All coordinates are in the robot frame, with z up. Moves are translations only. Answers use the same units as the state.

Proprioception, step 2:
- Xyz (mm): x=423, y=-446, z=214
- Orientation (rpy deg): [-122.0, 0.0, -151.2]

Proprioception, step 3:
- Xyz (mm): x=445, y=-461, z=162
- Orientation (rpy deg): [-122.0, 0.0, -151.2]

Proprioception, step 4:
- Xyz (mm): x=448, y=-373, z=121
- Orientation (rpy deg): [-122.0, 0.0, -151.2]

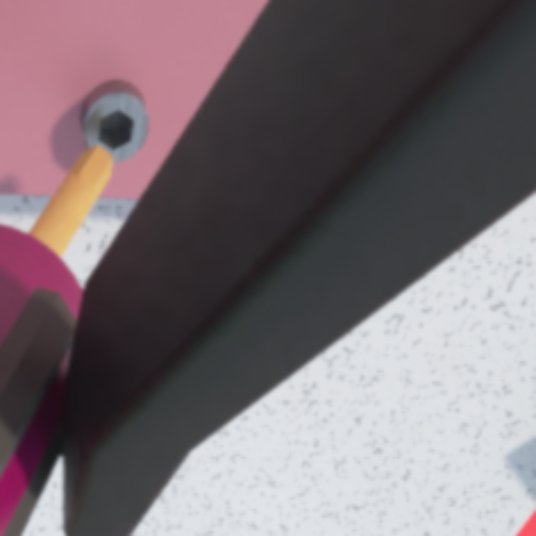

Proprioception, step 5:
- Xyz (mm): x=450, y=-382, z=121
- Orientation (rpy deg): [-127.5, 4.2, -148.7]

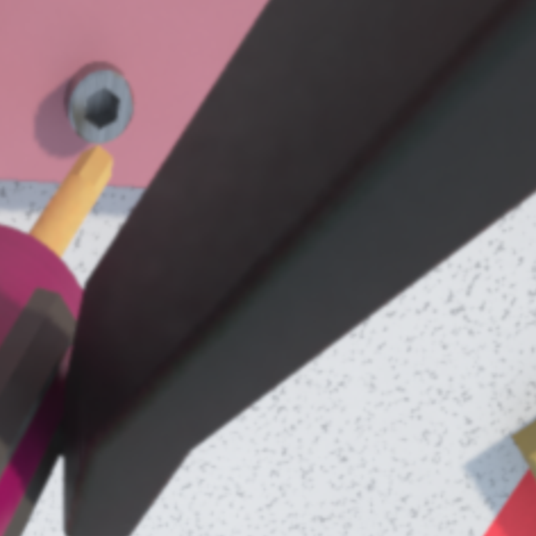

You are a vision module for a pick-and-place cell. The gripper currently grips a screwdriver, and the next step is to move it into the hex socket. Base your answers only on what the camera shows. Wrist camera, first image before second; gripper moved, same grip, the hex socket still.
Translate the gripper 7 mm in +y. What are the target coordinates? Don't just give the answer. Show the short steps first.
Now at x=450, y=-382, z=121
Move by x=0, y=7, z=0
x: 450 + 0 = 450
y: -382 + 7 = -375
z: 121 + 0 = 121
Answer: x=450, y=-375, z=121
